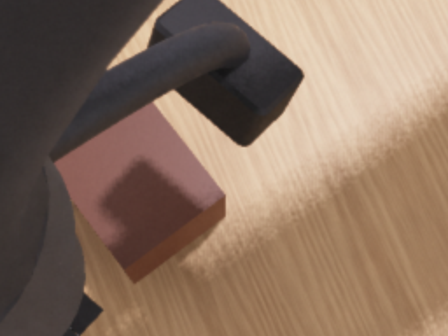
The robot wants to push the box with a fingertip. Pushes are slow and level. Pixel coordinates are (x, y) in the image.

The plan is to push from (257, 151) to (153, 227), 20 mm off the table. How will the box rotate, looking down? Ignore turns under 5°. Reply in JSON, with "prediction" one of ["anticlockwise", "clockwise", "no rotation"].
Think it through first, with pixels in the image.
In the image, it goes mostly left.
The center of mass is at (137, 188).
The push's line passes below the center of mass.
Pushing left, below the center of mass, turns it clockwise.
Answer: {"prediction": "clockwise"}
